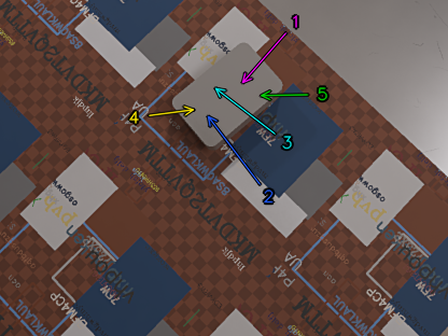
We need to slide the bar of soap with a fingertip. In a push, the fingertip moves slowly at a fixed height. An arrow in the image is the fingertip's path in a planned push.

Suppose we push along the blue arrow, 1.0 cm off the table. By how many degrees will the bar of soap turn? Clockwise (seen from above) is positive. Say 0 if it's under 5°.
29
